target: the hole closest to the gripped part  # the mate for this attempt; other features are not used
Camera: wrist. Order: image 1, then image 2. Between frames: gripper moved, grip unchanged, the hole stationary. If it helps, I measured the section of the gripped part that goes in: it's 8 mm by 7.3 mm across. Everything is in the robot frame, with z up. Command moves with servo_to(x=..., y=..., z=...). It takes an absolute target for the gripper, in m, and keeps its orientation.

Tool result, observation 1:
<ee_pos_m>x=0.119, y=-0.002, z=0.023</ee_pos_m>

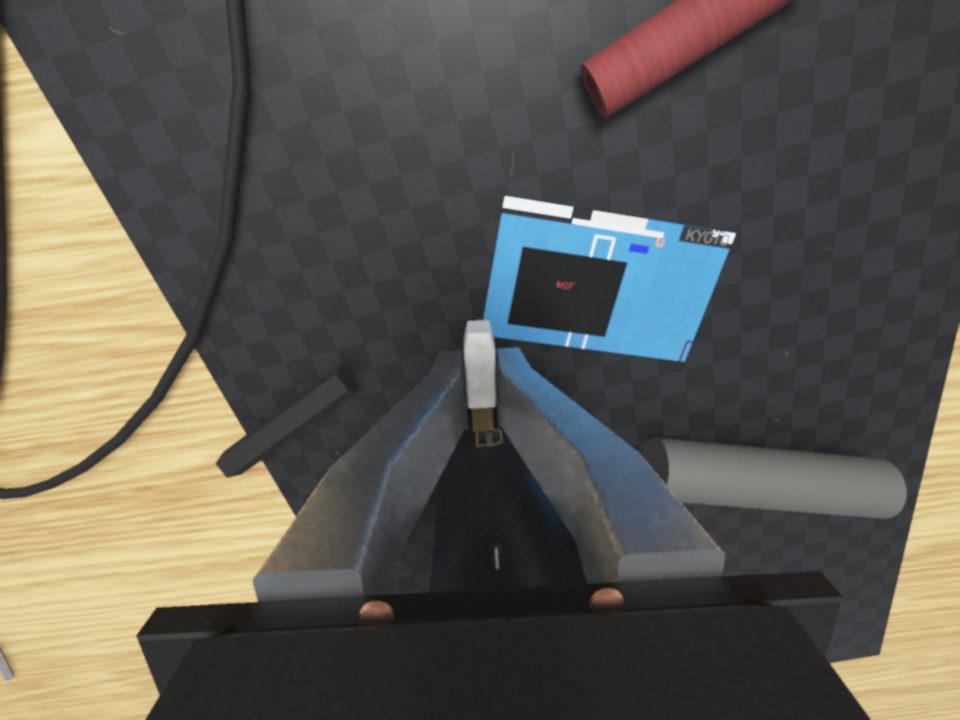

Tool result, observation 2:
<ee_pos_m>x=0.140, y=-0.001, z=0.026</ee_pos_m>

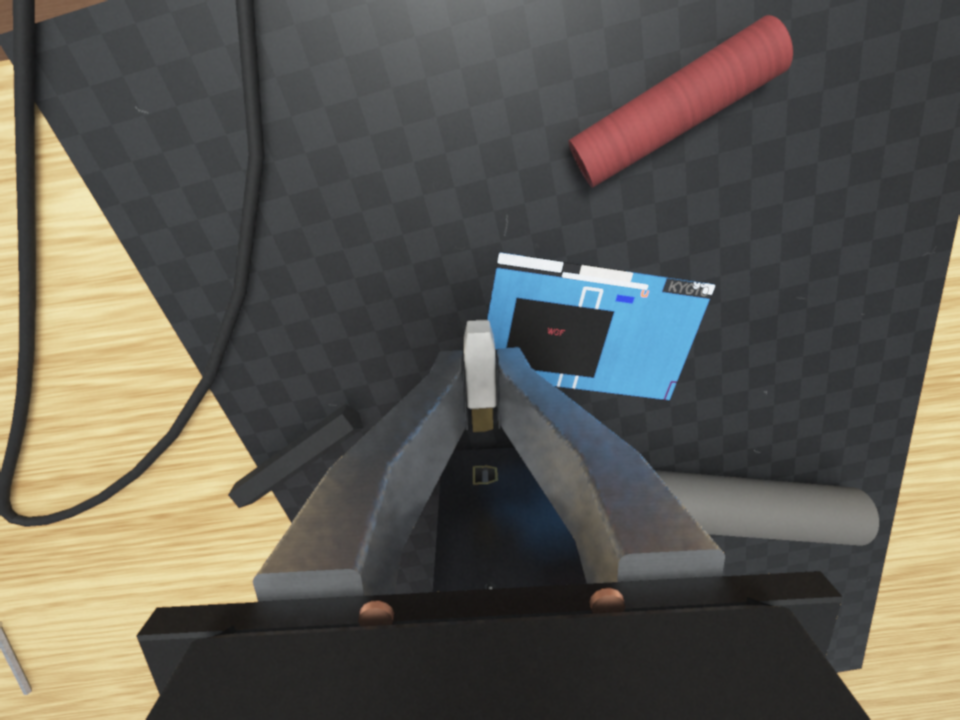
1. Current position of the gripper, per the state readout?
x=0.140, y=-0.001, z=0.026

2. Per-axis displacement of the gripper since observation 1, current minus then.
x=0.021, y=0.001, z=0.003
